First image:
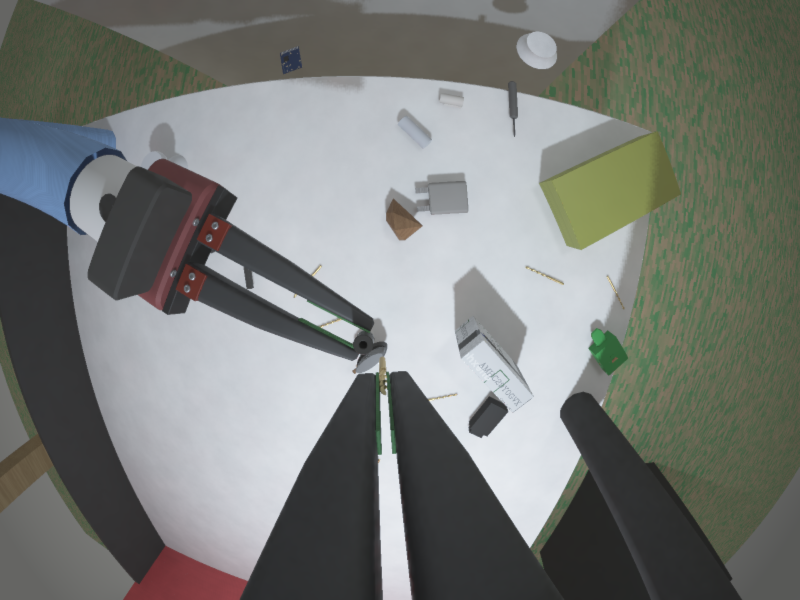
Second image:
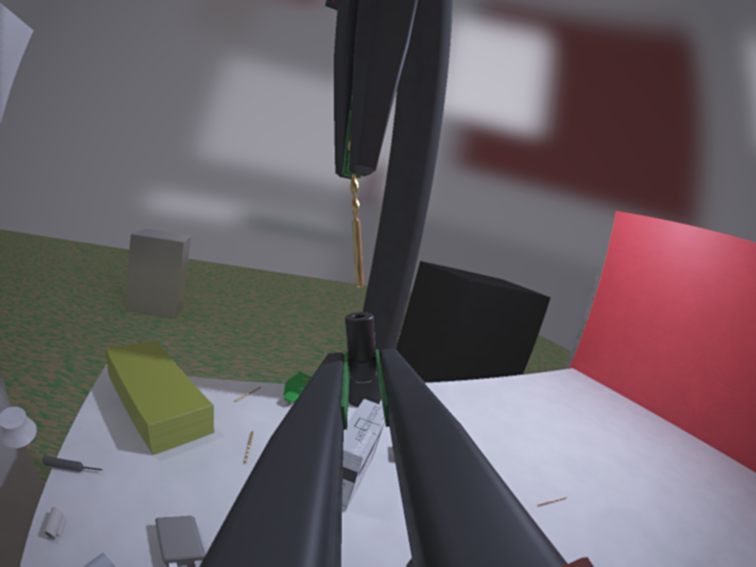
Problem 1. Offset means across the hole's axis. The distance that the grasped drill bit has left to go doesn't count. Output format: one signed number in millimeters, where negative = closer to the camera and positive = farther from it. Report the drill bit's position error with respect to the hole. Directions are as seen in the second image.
12

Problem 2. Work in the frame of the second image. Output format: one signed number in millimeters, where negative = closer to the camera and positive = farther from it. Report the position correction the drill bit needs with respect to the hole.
-12

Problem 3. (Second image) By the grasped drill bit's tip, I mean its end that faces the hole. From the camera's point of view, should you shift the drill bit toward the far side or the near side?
The near side

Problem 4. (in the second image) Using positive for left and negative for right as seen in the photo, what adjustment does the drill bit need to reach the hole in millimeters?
+1 mm

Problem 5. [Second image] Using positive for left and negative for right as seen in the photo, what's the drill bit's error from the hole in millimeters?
-1 mm

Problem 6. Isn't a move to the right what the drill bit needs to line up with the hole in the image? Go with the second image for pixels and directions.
No
